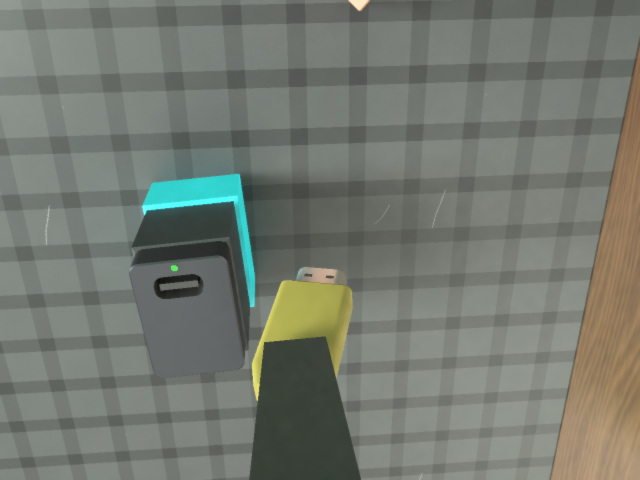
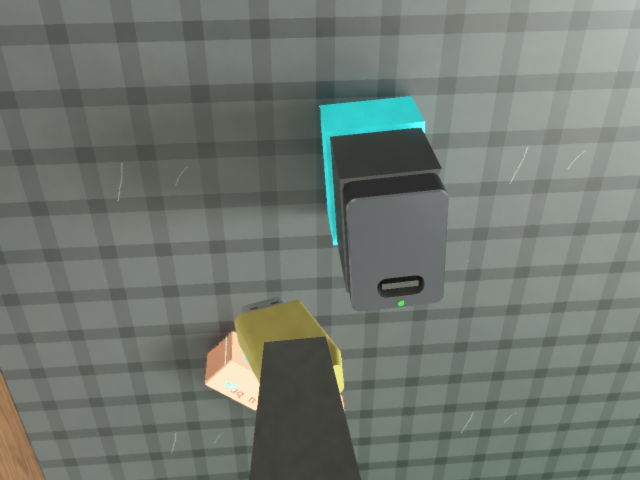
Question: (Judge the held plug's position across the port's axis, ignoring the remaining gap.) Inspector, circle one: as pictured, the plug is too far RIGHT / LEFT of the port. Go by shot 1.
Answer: Right
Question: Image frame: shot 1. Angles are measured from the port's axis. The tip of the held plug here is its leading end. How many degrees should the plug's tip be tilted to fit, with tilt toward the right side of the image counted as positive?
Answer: -14.6°
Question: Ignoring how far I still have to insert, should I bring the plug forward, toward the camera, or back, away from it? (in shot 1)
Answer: I should bring it back.
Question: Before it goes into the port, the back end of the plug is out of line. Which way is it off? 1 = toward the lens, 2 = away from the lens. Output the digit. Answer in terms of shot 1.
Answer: 2
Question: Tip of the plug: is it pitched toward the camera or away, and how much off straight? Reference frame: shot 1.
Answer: Toward, 15.5°
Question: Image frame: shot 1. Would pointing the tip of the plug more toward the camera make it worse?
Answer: Yes
